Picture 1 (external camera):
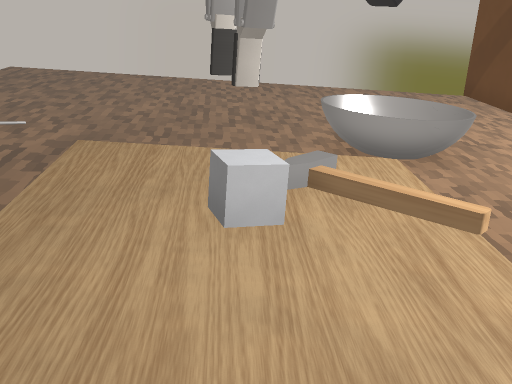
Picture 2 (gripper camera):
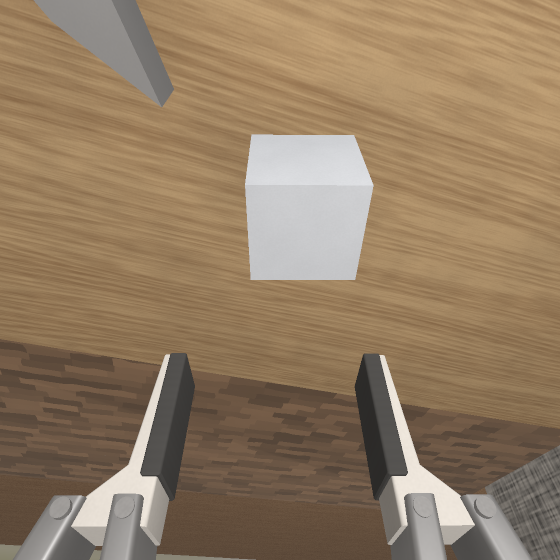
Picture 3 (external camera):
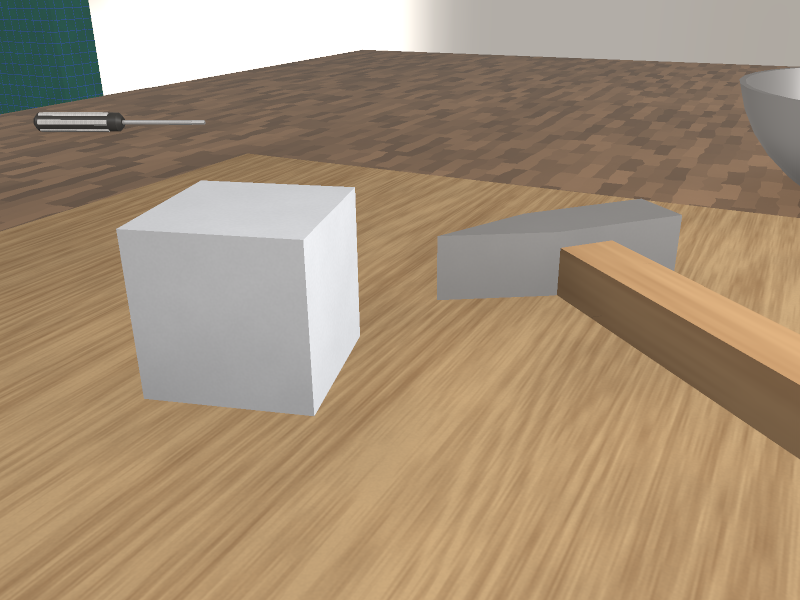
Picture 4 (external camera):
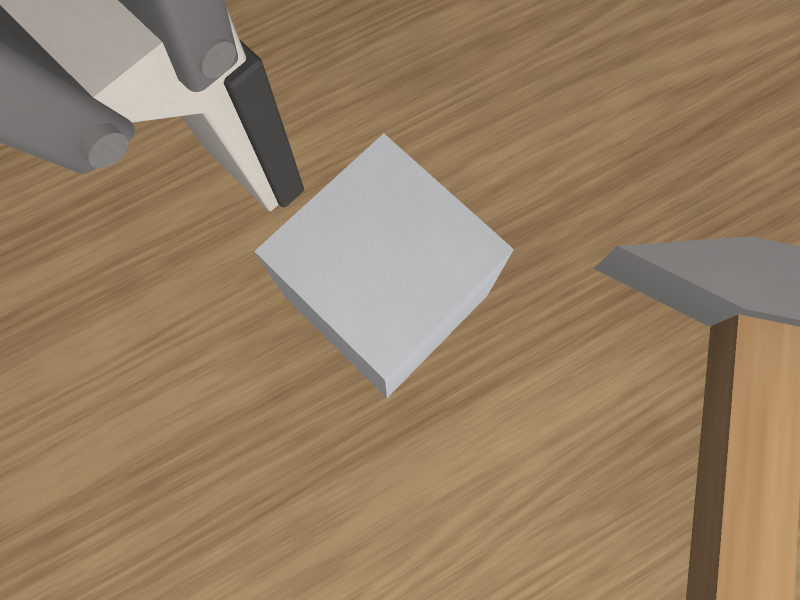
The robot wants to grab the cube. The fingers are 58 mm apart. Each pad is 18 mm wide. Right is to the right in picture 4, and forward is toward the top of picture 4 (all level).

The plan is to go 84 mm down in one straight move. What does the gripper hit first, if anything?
The cube
